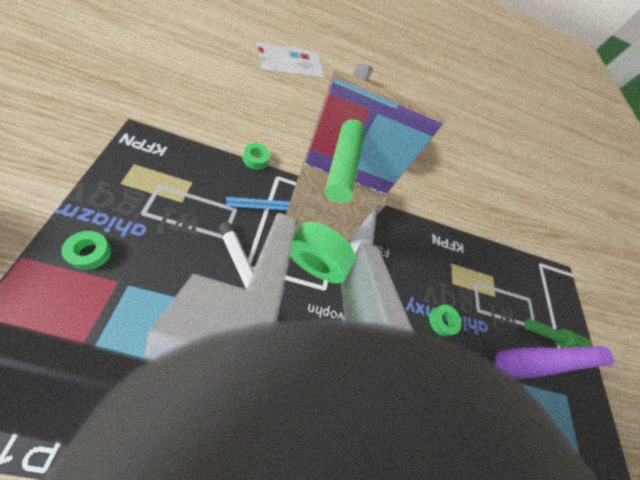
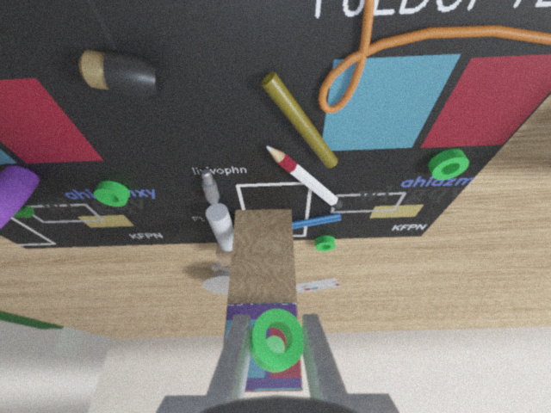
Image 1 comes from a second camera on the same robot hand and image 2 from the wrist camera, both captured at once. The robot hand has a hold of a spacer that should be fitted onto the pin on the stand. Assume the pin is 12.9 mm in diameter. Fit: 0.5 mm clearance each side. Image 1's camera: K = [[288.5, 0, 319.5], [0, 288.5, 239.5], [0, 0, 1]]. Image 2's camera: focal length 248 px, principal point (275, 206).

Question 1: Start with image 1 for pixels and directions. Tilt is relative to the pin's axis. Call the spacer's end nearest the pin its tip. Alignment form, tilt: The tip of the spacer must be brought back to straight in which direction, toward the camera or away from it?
The tip must be brought back 2.7° away from the camera.
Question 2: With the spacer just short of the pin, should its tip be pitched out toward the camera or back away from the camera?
Back away from the camera
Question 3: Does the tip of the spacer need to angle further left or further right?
Further left
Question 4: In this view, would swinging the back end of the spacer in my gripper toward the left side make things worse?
Yes
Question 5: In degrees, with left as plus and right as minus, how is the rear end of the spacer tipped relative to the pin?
+17.4°
